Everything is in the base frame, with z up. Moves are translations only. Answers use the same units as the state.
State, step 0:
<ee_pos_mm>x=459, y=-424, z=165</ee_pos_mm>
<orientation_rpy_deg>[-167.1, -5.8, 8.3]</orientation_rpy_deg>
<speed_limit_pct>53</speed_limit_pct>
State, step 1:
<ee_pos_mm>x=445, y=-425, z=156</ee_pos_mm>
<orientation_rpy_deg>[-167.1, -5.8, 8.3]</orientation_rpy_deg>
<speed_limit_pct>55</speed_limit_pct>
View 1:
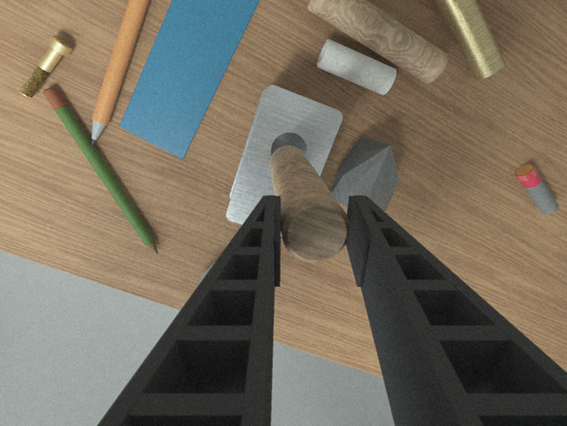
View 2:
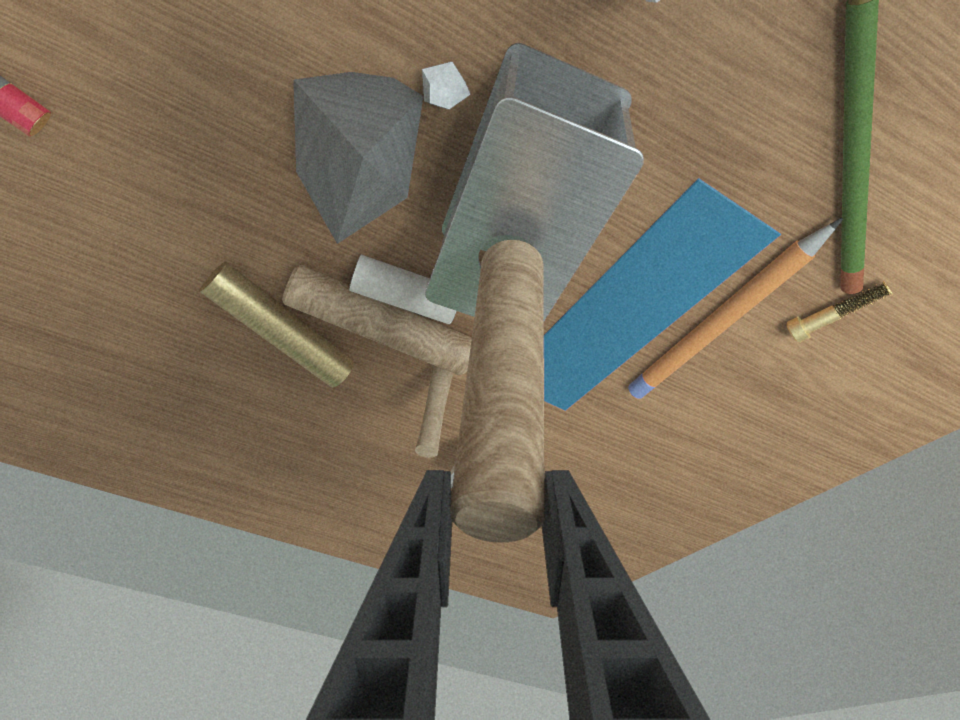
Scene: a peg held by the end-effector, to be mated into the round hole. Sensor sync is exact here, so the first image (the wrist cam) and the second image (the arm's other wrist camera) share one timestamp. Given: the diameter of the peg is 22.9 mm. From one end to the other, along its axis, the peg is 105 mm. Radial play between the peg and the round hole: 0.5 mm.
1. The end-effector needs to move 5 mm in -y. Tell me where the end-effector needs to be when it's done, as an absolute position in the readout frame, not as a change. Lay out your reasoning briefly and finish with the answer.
Now at x=445, y=-425, z=156
Move by x=0, y=-5, z=0
x: 445 + 0 = 445
y: -425 - 5 = -430
z: 156 + 0 = 156
So: x=445, y=-430, z=156

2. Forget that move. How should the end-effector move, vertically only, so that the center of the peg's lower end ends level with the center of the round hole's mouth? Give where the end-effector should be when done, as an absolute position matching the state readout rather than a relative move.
x=445, y=-425, z=146
